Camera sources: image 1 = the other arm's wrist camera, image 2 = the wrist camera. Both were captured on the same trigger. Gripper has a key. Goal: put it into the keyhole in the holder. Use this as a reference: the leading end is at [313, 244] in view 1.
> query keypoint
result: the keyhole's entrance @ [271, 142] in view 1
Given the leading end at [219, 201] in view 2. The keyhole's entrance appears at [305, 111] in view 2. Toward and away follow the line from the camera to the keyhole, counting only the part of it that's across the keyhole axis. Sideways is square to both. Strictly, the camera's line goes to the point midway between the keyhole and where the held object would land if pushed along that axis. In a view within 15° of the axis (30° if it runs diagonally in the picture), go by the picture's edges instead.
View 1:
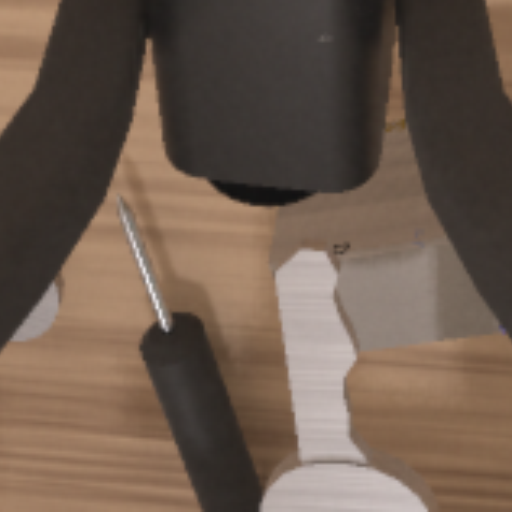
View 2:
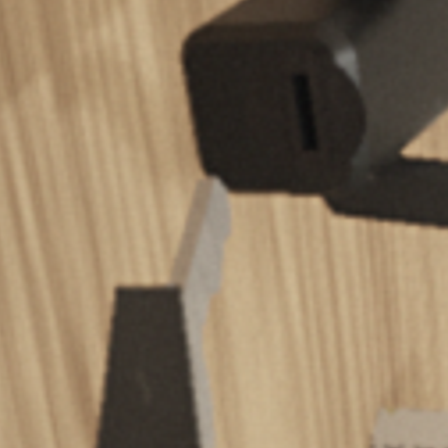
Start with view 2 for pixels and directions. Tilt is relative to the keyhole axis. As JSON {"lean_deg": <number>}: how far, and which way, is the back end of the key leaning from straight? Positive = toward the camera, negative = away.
{"lean_deg": 11}

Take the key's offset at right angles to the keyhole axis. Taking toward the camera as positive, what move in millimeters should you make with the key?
3.6 mm

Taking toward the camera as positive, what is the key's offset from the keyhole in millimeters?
-3.6 mm

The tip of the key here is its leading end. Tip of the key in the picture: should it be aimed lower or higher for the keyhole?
lower

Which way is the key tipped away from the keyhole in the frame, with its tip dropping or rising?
rising
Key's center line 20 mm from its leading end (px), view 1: [334, 404]
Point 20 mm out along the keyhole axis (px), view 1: [278, 266]
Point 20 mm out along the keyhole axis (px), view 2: [222, 176]
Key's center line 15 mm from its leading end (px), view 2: [200, 274]
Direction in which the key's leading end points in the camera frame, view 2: [0.23, -0.53, 0.81]
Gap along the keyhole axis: 18.2 mm
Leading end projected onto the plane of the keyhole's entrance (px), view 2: [294, 141]
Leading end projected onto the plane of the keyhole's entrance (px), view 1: [310, 130]

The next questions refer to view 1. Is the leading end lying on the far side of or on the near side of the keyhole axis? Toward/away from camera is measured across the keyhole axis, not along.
Far side

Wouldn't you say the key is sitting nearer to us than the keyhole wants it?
No

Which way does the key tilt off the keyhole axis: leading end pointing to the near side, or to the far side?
Far side

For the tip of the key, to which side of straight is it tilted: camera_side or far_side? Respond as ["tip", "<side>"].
["tip", "far_side"]
